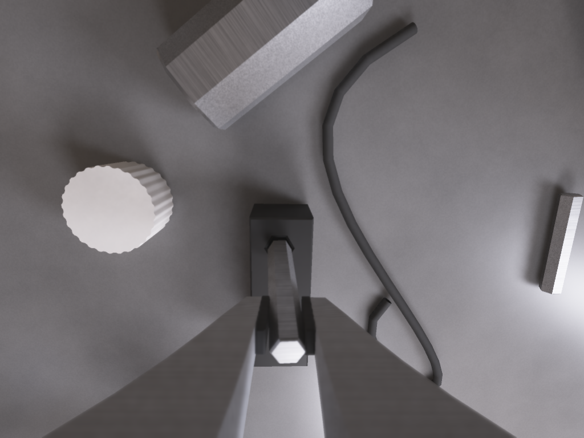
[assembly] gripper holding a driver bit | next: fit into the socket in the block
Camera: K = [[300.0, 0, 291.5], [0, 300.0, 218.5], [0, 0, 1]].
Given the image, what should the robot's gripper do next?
Swing the driver bit's tail end 2° to the left and 9° toward the viewer, pivoting on its tip. Then guide it straight in.
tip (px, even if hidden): [279, 248]
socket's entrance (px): [279, 248]
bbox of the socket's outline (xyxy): [267, 237, 291, 258]
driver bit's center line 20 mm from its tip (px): [282, 280]
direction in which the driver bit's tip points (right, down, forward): [-0.08, -0.40, 0.91]
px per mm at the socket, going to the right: 2.7
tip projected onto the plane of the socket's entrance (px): [279, 248]
